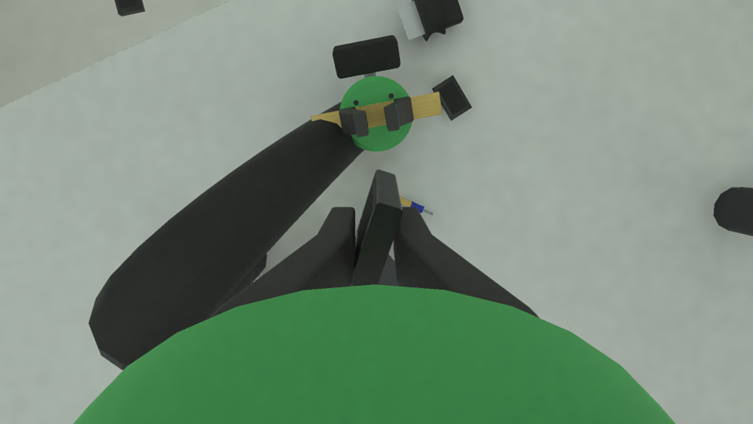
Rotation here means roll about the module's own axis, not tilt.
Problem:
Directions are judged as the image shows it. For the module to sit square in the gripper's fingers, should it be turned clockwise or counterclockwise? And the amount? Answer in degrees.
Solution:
17° counterclockwise

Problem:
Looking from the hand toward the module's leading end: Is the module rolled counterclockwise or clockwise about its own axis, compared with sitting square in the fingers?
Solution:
Clockwise

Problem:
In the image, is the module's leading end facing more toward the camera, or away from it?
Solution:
Away

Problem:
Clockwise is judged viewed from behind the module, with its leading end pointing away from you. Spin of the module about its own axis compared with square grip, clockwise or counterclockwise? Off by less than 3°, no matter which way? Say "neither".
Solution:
Clockwise
